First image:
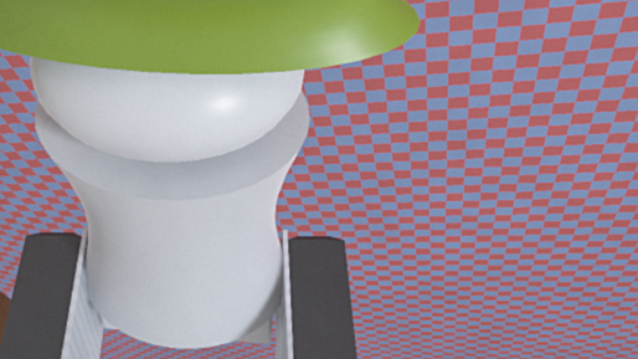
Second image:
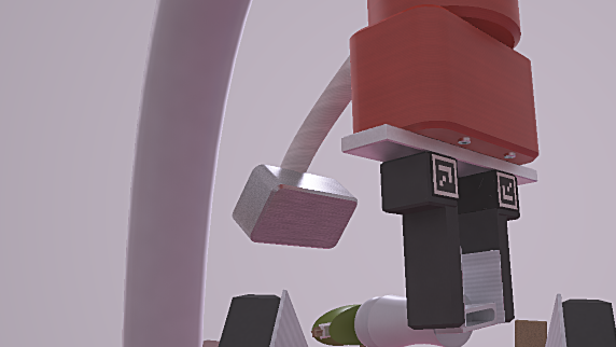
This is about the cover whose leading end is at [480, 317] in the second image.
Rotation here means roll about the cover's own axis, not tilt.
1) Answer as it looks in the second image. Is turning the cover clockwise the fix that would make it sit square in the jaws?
yes
